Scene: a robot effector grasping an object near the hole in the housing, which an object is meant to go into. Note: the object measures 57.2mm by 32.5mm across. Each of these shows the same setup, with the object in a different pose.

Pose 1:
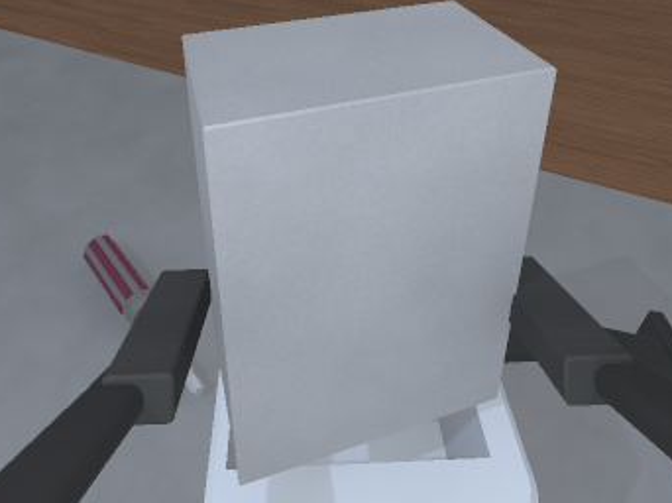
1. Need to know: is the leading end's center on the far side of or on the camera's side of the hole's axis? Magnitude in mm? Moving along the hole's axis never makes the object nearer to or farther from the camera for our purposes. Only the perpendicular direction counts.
Camera's side, 3.5 mm
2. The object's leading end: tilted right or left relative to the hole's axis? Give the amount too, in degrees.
0°
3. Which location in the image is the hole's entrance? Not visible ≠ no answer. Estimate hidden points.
(351, 386)

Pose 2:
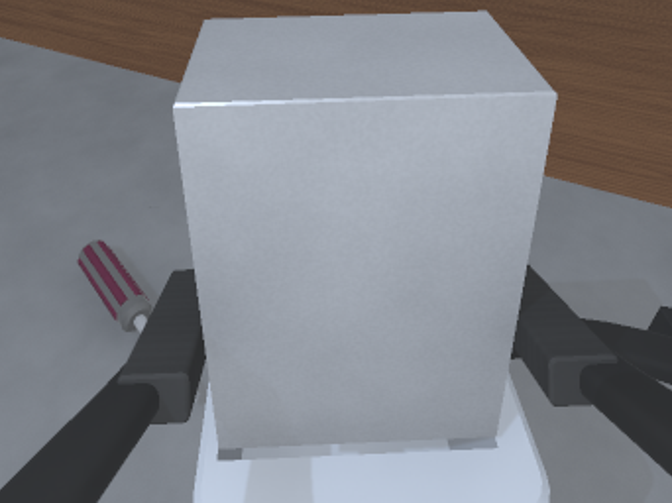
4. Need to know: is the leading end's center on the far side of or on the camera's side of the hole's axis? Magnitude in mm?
0.0 mm
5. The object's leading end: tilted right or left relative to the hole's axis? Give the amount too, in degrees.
0°
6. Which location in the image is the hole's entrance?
(350, 375)

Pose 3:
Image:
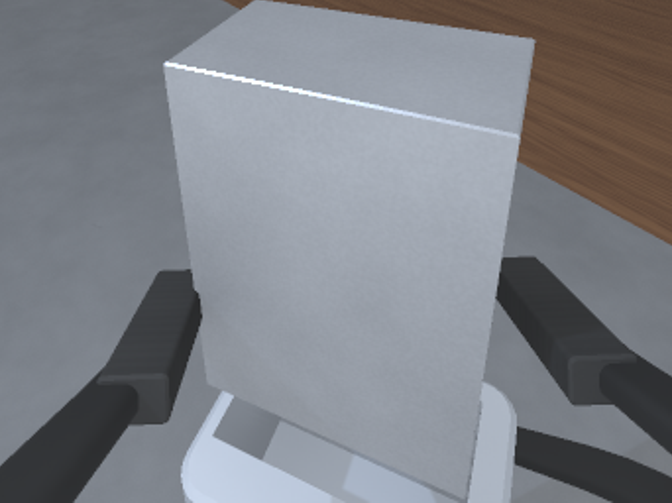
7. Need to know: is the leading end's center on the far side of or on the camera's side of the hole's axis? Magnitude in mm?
0.0 mm
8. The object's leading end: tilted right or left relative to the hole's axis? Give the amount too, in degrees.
Right, 1°
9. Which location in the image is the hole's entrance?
(350, 418)

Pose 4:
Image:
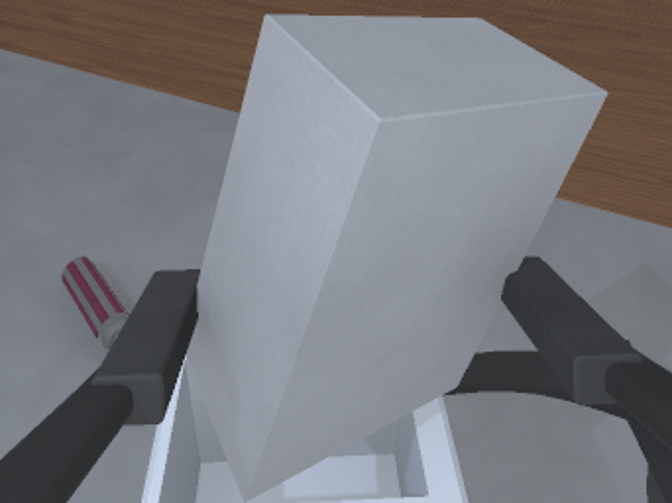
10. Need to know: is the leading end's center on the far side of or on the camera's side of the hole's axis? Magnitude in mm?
Far side, 0.3 mm
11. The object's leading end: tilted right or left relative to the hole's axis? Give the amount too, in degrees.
Left, 16°
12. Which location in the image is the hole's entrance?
(293, 420)

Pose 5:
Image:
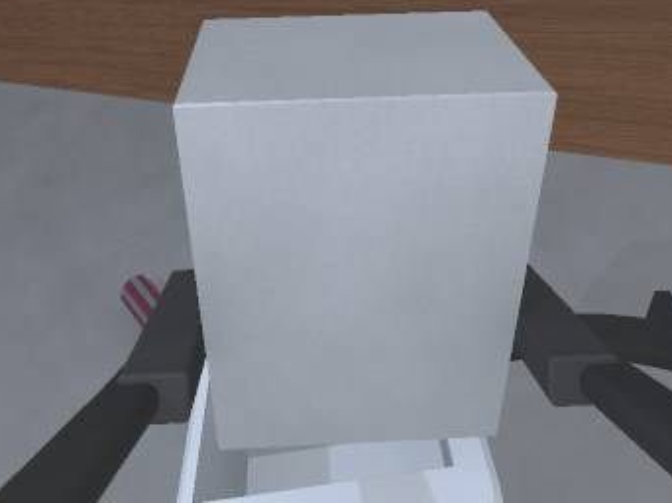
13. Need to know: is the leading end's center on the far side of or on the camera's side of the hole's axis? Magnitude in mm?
Camera's side, 3.5 mm
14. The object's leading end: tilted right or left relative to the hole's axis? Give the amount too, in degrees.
Left, 9°
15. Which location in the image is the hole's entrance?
(318, 406)

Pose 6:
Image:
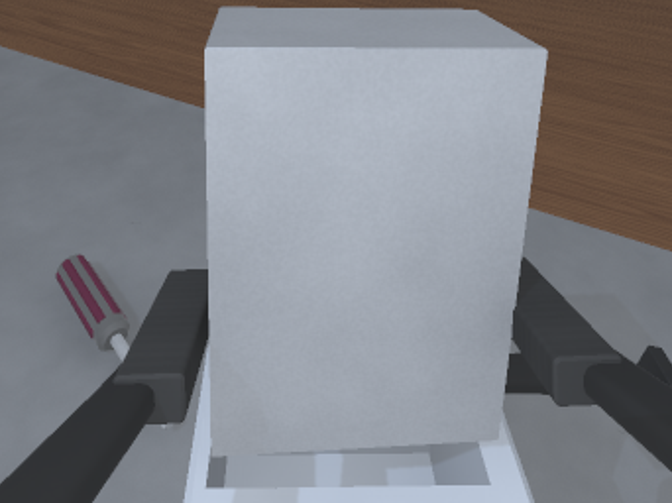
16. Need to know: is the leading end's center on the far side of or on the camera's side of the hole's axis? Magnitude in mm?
Camera's side, 0.4 mm
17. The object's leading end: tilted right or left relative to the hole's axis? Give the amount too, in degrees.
Right, 2°
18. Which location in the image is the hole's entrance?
(342, 404)

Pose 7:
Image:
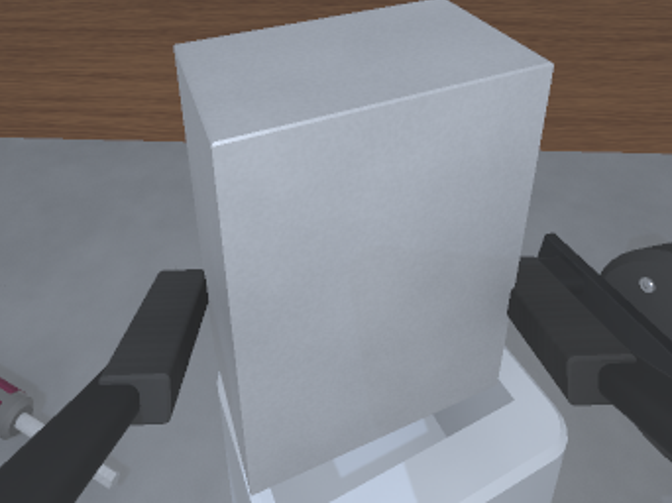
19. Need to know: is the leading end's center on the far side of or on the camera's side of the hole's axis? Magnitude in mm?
Camera's side, 1.3 mm
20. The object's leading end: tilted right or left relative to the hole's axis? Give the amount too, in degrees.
0°
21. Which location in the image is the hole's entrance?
(370, 387)
